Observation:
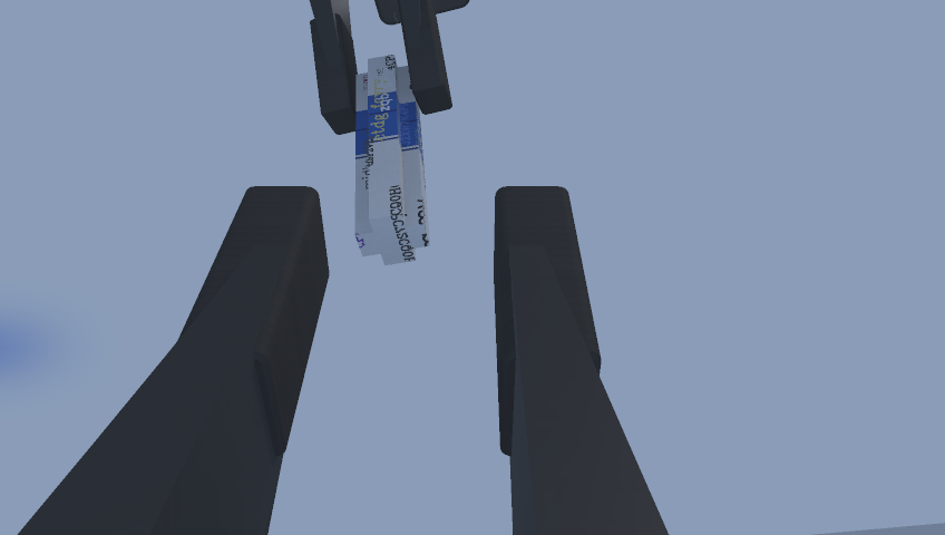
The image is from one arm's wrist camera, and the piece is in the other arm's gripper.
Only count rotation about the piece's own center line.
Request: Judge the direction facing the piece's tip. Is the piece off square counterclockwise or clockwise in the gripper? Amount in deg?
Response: clockwise, 4.3 deg

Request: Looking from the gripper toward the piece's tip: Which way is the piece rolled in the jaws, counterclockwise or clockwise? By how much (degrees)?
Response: counterclockwise, 4.3 deg

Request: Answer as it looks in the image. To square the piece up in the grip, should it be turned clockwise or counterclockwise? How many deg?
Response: counterclockwise, 4.3 deg
